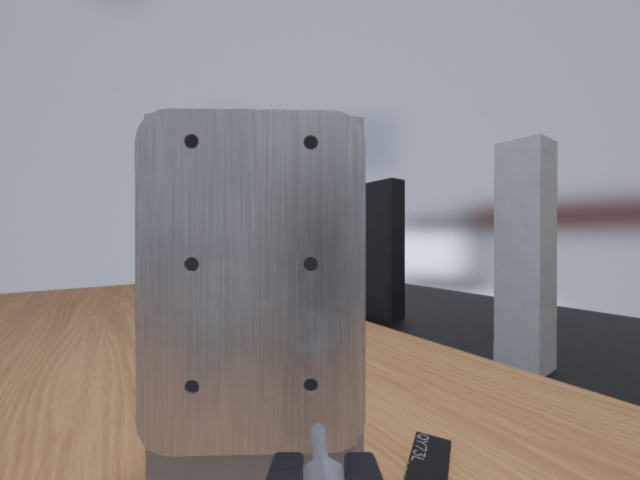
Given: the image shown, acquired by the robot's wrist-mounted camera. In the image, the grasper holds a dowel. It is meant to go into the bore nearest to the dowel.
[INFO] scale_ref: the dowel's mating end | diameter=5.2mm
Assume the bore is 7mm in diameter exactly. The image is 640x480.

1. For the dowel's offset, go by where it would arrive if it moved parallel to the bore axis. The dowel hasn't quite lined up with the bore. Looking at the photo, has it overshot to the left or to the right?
It has overshot to the right.
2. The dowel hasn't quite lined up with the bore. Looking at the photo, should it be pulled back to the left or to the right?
It should be pulled back to the left.
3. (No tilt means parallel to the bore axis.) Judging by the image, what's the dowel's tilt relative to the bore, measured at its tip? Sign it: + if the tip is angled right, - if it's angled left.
-2°
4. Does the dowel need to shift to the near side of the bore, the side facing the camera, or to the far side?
near
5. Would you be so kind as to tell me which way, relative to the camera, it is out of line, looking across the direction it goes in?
Away from the camera
